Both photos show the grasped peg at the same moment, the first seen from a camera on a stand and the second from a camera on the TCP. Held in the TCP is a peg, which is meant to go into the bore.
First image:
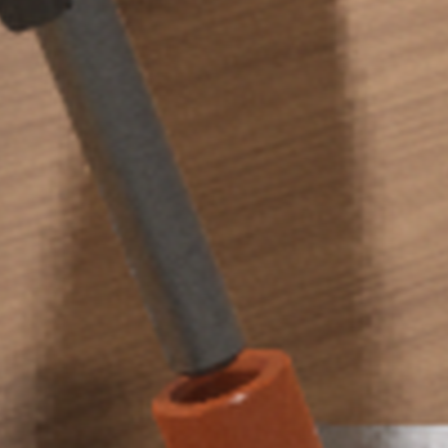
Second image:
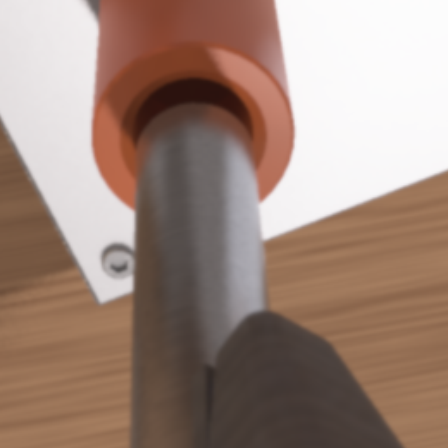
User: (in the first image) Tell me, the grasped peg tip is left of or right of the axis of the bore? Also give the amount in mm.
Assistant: right, 0.1 mm
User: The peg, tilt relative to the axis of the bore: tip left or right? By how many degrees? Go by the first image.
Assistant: 0°
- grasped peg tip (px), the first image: (212, 364)
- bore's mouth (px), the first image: (218, 380)
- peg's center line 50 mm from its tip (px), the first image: (79, 26)
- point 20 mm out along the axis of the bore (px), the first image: (167, 250)
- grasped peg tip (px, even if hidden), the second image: (194, 150)
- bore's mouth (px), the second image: (192, 139)
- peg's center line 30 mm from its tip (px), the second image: (200, 303)
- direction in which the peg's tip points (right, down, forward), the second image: [0.03, -0.55, 0.84]
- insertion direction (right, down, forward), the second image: [0.03, -0.55, 0.84]
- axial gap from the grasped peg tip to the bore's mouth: 2.5 mm
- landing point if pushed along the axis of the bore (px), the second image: (193, 139)
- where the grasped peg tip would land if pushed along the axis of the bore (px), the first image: (219, 380)
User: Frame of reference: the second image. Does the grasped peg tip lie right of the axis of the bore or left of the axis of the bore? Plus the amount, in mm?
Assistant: right, 0.1 mm
